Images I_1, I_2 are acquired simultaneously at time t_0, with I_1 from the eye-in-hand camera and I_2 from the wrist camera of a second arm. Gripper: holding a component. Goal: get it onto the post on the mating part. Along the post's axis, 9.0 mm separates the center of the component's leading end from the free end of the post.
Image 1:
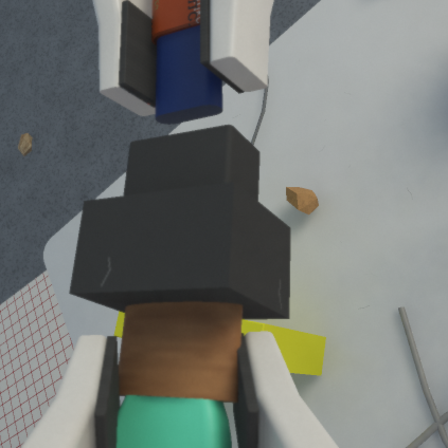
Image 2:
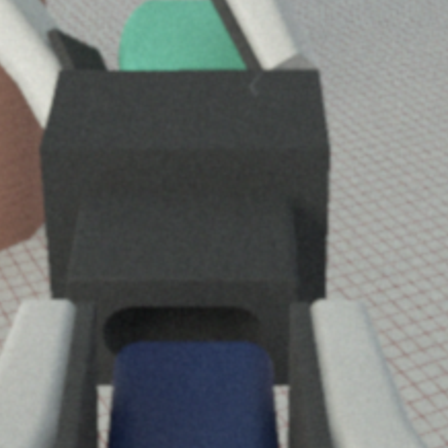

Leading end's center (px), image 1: x=195, y=147
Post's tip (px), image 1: x=188, y=115
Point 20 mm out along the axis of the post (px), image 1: x=188, y=186
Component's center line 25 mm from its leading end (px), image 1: x=187, y=238
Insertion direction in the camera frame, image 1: [0.00, -0.94, 0.34]
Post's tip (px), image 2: x=193, y=368
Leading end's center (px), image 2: x=183, y=334
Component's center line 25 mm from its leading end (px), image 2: x=187, y=220
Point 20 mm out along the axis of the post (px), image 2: x=193, y=281
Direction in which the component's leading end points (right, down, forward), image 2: [-0.02, 0.39, -0.92]
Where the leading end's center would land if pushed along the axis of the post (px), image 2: x=182, y=376
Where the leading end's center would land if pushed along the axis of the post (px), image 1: x=195, y=115
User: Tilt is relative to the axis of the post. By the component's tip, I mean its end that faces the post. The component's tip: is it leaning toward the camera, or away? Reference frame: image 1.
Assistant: away
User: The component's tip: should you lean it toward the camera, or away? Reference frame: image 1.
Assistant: toward
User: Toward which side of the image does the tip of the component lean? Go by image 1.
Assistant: Right
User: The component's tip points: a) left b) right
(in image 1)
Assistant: b
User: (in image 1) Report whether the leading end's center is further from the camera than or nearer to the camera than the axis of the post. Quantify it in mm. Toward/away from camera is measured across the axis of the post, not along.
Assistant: Further, 0.3 mm
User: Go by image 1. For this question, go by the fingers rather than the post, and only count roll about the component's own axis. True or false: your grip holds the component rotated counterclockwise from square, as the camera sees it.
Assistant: True
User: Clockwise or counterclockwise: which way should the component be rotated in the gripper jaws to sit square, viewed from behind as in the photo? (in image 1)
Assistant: Clockwise
